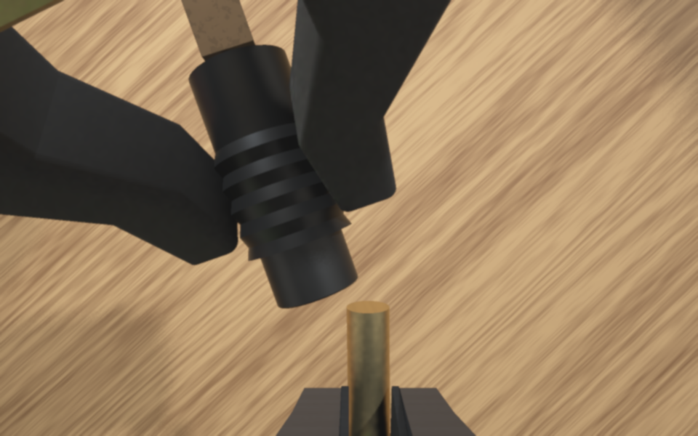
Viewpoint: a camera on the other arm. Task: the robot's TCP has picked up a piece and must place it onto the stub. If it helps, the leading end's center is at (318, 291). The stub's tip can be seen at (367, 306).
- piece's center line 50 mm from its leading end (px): (219, 15)
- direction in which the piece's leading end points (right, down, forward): [0.33, 0.94, 0.04]
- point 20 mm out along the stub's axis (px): (366, 200)
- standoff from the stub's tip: 5 mm
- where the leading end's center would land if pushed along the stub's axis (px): (319, 317)

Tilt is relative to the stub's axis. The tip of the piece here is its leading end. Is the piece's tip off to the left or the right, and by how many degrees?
The right, 19°

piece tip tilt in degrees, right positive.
19

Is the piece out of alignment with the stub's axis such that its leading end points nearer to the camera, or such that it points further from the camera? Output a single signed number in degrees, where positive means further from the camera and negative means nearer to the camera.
-2

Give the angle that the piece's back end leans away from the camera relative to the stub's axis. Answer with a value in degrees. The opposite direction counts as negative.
+2

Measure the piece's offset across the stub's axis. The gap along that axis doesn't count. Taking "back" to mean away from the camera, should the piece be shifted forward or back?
back

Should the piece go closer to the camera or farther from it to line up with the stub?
Farther

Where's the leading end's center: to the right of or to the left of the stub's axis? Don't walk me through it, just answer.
left
